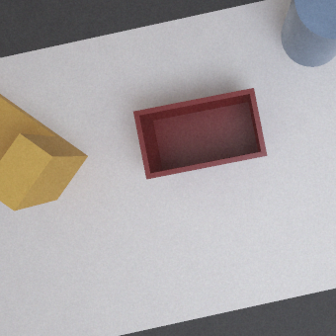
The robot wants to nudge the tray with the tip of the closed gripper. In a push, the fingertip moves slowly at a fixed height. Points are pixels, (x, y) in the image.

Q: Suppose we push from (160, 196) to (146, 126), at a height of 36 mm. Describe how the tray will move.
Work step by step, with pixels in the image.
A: In the image, it goes mostly up.
The center of mass is at (203, 135).
The push's line passes left of the center of mass.
Pushing up, left of the center of mass, turns it clockwise.
Answer: It slides, and turns clockwise by about 40° (seen from above).
